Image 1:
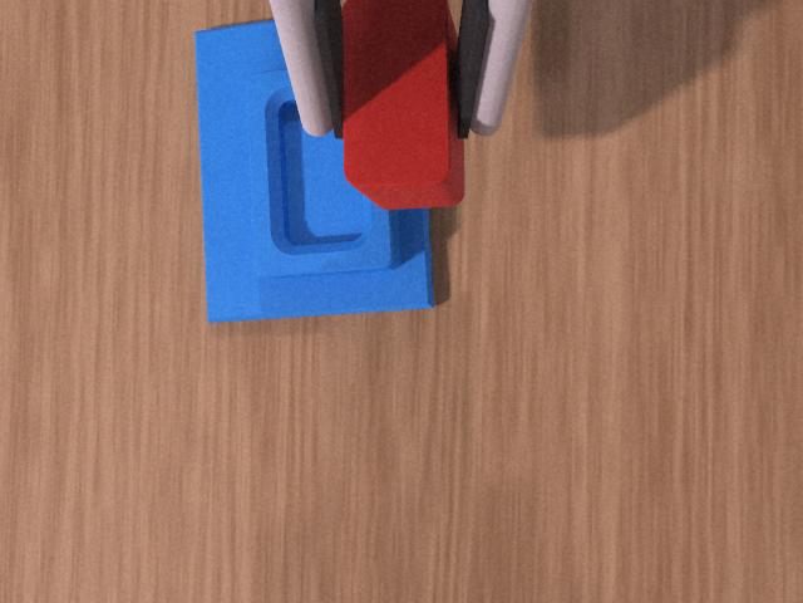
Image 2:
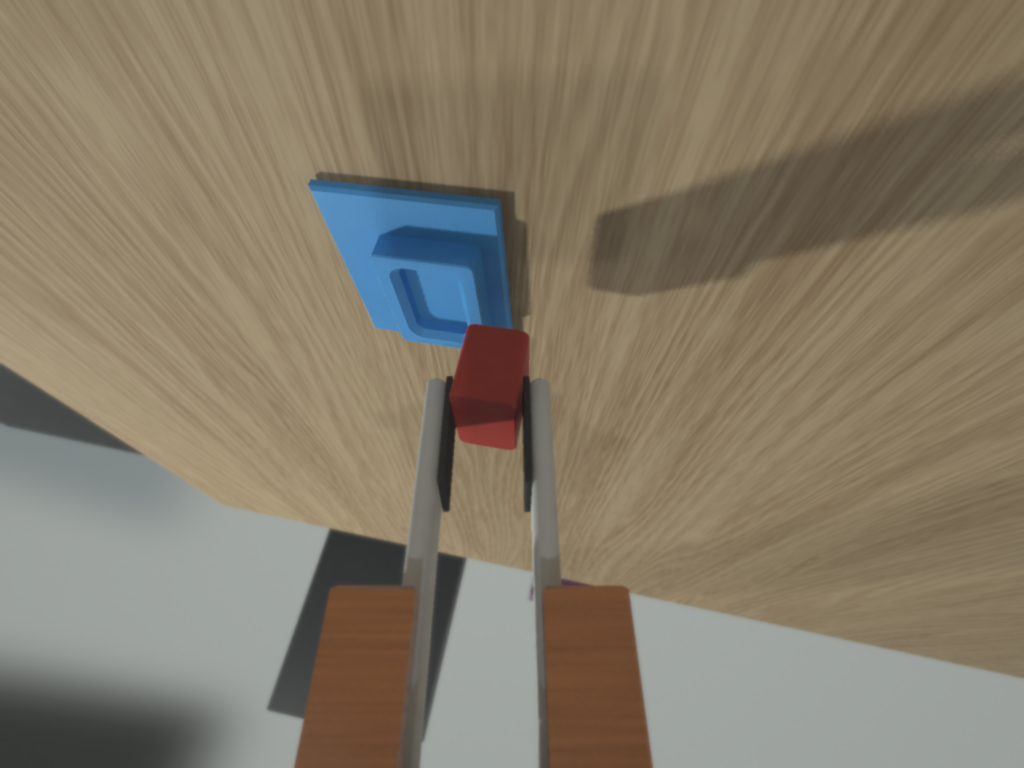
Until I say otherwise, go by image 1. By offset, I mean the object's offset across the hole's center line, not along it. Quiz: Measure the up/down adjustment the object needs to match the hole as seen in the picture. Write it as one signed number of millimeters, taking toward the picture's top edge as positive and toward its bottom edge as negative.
-3.4 mm
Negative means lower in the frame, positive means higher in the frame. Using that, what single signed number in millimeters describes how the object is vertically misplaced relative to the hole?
+3.4 mm
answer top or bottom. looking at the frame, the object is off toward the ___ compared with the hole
top
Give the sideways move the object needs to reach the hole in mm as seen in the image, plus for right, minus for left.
-22.1 mm
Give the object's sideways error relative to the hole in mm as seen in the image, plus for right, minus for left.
+22.1 mm
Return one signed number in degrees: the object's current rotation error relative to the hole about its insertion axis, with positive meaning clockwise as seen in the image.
2
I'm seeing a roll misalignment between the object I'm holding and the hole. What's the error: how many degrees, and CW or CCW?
2° CW
